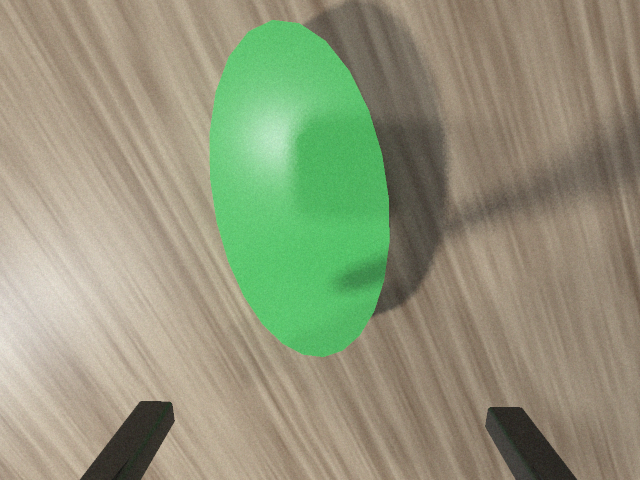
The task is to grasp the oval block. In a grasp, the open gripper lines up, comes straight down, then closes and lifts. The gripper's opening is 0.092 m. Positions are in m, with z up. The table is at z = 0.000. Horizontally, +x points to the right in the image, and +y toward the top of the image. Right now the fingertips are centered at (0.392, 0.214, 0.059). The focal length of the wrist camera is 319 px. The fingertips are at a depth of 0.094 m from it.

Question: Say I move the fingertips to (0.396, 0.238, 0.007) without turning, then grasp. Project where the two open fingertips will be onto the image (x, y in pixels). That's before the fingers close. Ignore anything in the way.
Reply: (232, 274) and (444, 275)

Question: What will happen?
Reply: It's held firmly, and lifts cleanly.

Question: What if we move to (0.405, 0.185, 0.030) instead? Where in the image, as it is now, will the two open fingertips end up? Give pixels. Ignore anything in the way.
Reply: (247, 416) and (475, 420)

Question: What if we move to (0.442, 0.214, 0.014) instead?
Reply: (337, 333) and (555, 335)

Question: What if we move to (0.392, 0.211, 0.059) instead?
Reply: (175, 419) and (484, 425)
